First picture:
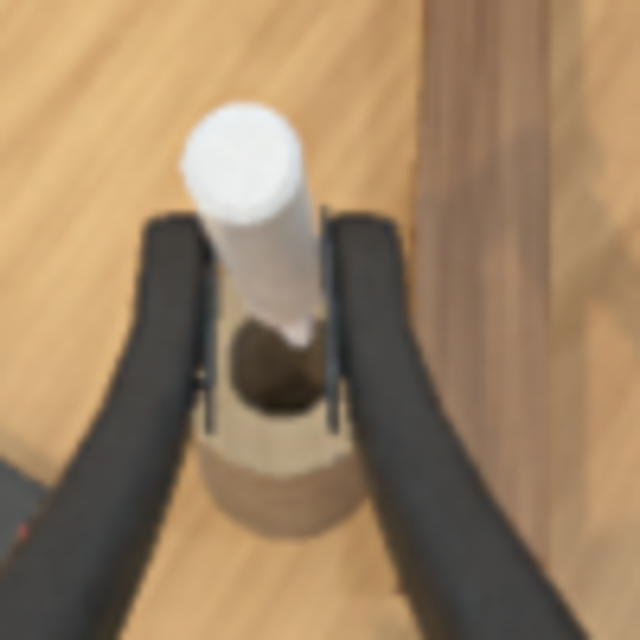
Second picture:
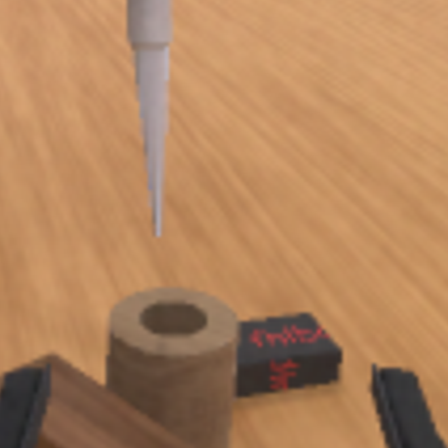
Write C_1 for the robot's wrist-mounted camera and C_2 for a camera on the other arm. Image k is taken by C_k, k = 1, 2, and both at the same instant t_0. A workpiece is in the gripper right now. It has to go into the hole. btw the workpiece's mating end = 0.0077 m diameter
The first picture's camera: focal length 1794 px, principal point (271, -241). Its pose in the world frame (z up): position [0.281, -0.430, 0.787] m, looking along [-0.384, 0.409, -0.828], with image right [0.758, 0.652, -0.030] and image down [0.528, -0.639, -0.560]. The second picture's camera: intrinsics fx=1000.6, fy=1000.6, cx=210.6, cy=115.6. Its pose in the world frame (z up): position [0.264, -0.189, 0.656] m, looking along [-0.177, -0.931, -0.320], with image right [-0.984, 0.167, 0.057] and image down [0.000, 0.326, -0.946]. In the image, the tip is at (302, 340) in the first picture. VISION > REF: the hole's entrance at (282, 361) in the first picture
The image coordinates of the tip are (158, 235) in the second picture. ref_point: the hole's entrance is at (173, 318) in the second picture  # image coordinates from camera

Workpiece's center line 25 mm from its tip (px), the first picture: (290, 307)
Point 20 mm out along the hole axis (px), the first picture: (278, 316)
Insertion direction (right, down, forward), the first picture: [0.03, 0.56, 0.83]
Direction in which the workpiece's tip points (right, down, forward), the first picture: [0.07, 0.44, 0.90]
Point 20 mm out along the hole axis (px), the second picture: (177, 236)
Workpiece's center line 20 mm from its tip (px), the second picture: (154, 144)
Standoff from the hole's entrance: 20 mm
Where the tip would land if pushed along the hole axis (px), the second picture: (154, 318)
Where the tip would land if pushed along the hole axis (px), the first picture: (304, 384)
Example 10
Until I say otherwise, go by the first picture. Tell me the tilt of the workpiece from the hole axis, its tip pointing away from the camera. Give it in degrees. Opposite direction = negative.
8
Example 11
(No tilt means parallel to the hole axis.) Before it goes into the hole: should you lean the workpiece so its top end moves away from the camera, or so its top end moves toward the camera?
away
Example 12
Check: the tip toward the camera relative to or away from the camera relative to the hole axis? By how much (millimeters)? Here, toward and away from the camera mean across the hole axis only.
3 mm toward
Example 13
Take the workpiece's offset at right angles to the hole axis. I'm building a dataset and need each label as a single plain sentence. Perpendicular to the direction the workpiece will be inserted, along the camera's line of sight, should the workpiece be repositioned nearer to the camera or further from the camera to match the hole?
It should be repositioned further from the camera.
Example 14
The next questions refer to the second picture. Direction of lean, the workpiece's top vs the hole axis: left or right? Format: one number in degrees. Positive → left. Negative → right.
5
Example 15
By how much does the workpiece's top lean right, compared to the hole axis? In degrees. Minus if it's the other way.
-5
